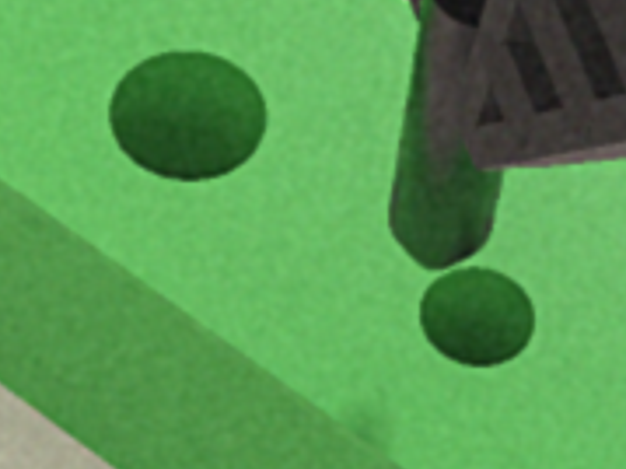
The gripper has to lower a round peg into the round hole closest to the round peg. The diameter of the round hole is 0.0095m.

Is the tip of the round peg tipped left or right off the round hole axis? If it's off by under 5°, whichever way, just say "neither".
neither

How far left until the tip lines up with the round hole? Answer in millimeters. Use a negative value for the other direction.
-4.4

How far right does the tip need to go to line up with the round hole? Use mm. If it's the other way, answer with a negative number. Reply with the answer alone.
4.4

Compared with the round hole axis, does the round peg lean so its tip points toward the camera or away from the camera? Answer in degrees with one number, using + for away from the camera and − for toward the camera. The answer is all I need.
0

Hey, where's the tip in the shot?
(434, 252)

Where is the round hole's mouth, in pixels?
(477, 316)

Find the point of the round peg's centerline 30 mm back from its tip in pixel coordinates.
(475, 32)

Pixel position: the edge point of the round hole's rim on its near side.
(467, 366)

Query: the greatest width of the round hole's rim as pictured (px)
117 px

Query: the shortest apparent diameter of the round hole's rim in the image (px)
99 px

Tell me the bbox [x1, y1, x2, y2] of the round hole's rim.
[418, 266, 535, 367]

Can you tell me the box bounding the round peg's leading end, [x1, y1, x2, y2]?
[411, 233, 456, 271]

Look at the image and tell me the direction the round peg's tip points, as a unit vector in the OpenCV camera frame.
[-0.05, 0.54, 0.84]

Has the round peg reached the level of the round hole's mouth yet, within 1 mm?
no

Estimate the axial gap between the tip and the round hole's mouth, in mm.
7.5 mm

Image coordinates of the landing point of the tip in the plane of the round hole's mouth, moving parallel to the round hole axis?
(424, 301)

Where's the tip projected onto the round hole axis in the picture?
(487, 268)
